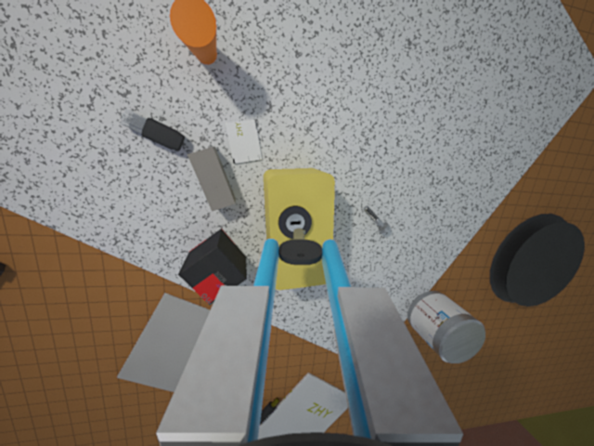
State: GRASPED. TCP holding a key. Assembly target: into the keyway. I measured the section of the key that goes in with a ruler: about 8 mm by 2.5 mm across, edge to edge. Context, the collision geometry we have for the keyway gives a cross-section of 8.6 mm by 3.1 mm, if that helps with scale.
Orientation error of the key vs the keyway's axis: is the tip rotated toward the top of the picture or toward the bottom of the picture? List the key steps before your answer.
Tip at (299, 229)
30 mm back along its center line: (300, 249)
If it were straight, that would be at (310, 245)
The difference has a component of 3.9 px toward the bottom of the picture
At about 1.56 px/mm, that's 3.9 / 1.56 = 2.5 mm
Its tail end leans asin(2.5 / 30) = 5° that way, so its tip points toward the top of the picture
Final answer: up

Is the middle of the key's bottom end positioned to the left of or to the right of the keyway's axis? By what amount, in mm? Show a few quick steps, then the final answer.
Tip at (299, 229), keyway at (295, 223)
Gap along the axis ≈ 15.5 mm
Pushed straight in, it lands at (295, 222)
Its miss has a component of 0.2 px left
Scale that way ≈ 1.29 px/mm
Offset = 0.2 / 1.29 = 0.2 mm
Final answer: left, 0.2 mm

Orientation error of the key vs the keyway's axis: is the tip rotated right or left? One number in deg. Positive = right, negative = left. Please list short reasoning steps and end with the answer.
Tip at (299, 229)
30 mm back along its center line: (300, 249)
If it were straight, that would be at (310, 245)
The difference has a component of 9.6 px left
At about 1.65 px/mm, that's 9.6 / 1.65 = 5.8 mm
Its tail end leans asin(5.8 / 30) = 11° that way, so its tip points right
Final answer: 11

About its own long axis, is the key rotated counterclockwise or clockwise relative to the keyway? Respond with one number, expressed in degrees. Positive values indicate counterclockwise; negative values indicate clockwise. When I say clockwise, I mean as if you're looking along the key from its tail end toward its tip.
-1

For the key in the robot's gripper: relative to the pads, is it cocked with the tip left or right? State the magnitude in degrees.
0°

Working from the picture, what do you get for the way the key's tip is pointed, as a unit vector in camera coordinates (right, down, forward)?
[-0.01, -0.38, 0.92]
